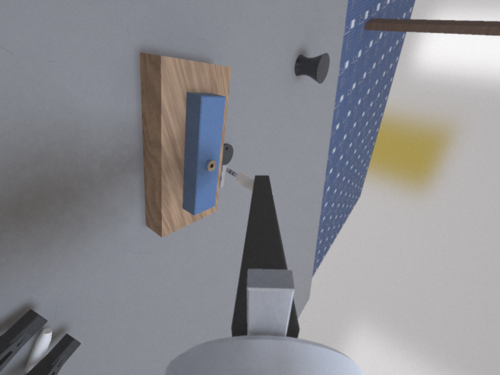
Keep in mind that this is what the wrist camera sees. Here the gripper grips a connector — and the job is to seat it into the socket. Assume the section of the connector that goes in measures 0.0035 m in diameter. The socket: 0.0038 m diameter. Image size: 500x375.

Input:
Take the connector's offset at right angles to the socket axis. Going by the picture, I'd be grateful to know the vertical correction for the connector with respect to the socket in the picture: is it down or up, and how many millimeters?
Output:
Down, 2 mm
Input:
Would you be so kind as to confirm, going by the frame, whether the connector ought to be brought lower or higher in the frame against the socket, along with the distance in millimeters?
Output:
Lower, 2 mm
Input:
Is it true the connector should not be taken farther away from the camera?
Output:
Yes
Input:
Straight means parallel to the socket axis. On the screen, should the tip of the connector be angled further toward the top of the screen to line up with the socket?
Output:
No
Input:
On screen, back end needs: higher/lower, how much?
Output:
Higher, 6°
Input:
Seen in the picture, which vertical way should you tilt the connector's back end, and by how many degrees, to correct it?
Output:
Up, 6°
